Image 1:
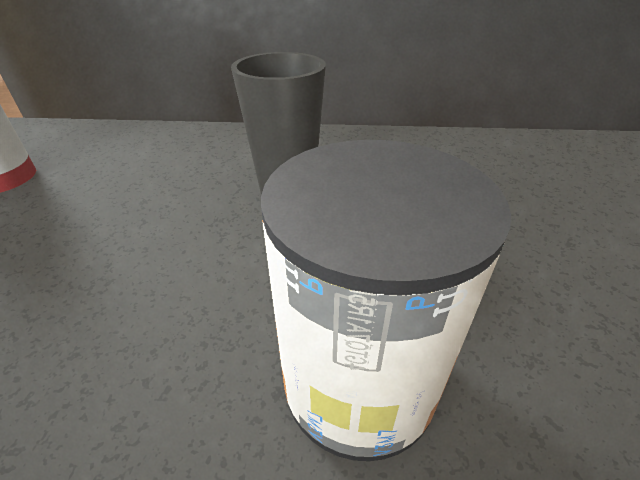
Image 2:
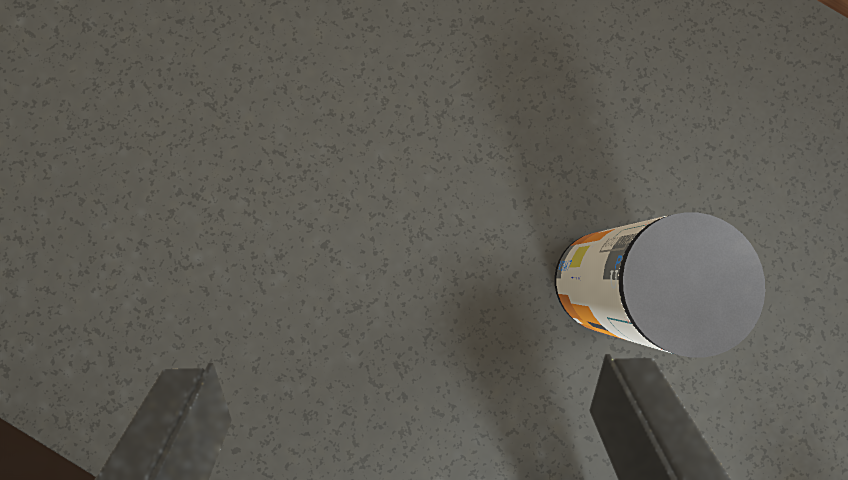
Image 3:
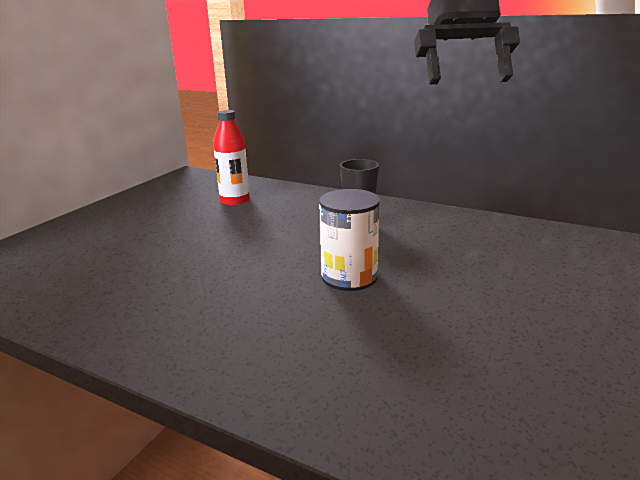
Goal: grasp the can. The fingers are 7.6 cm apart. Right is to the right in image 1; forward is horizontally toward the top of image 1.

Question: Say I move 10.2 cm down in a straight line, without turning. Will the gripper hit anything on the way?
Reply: No.
